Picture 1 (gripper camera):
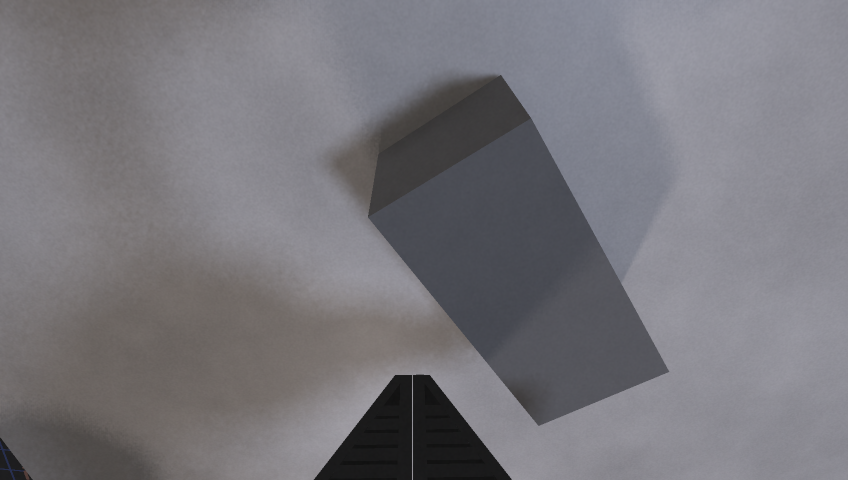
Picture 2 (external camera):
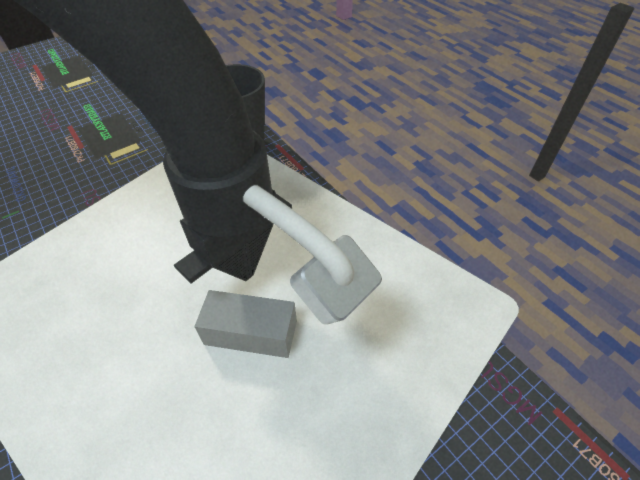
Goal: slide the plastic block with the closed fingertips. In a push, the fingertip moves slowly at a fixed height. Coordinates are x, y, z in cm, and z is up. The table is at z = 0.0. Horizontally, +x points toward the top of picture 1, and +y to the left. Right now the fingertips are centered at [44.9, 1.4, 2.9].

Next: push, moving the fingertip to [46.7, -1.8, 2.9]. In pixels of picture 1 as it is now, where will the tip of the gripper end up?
[541, 329]

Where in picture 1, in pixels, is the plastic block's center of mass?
[520, 260]

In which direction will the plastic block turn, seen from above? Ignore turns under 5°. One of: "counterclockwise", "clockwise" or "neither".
counterclockwise
